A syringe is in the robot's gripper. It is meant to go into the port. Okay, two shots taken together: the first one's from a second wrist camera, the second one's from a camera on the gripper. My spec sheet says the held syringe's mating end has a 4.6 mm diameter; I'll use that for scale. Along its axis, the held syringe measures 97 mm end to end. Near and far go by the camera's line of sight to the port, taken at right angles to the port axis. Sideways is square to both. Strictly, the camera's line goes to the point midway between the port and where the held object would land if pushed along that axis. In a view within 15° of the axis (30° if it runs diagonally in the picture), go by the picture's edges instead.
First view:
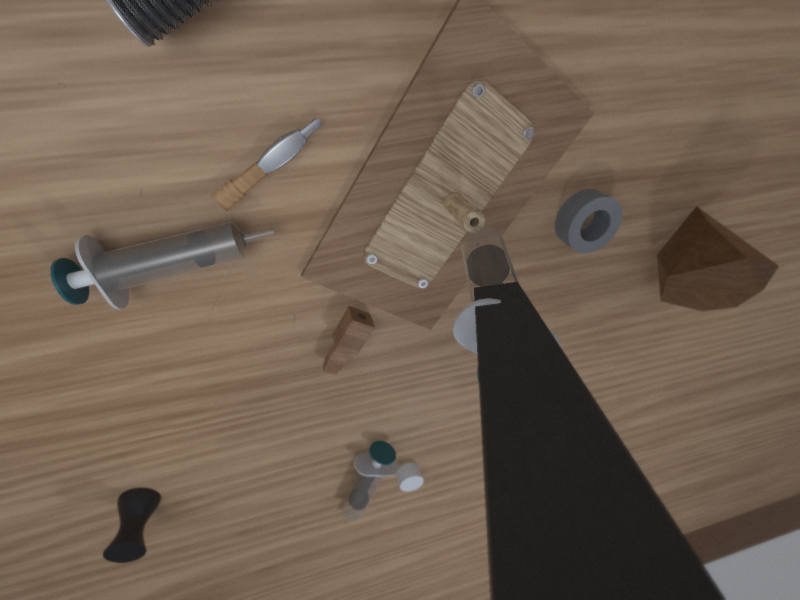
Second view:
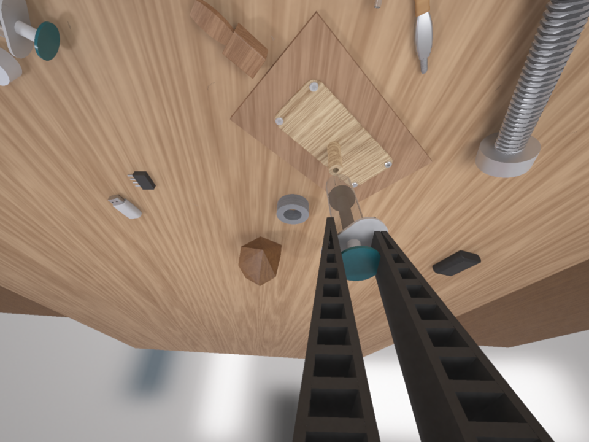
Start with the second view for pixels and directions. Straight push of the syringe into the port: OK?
No. Swing the syringe's back end 4° left and 17° farther from the camera, pivoting on its leading end. Shift the syringe 1 mm farther from the camera. Then slide it straight in.
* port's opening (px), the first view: (474, 222)
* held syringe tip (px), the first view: (478, 228)
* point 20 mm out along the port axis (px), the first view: (491, 238)
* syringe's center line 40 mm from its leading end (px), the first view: (489, 272)
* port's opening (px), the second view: (335, 170)
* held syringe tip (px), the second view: (335, 175)
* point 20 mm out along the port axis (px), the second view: (337, 188)
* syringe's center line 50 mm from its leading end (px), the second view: (344, 210)
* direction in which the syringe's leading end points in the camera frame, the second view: [0.03, -0.59, 0.80]
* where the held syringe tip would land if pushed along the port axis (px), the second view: (335, 169)
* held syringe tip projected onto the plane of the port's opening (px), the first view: (472, 223)
